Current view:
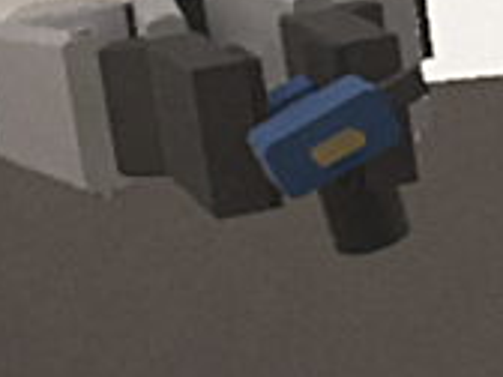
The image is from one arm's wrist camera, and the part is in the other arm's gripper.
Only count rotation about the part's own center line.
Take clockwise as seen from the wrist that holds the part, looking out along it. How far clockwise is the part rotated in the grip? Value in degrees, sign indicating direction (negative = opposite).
20

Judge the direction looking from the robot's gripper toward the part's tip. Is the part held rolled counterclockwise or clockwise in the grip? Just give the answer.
clockwise

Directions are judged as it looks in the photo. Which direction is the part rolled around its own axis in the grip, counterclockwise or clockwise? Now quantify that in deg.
20° counterclockwise
